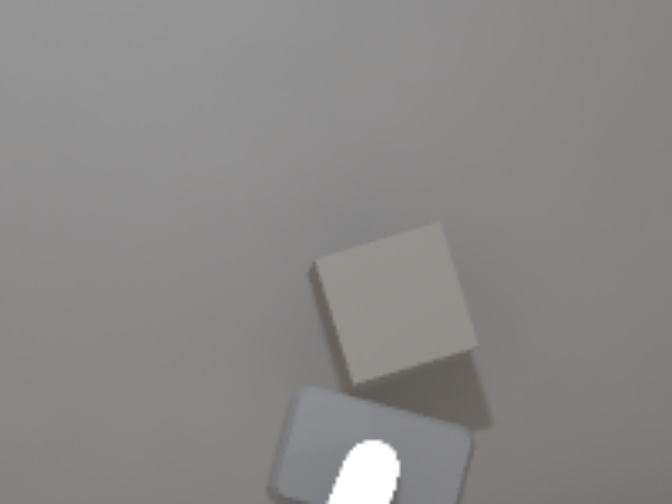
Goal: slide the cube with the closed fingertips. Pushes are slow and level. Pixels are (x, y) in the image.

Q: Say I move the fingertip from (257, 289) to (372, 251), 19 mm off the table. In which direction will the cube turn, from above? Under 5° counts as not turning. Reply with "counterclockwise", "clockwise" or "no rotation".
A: clockwise
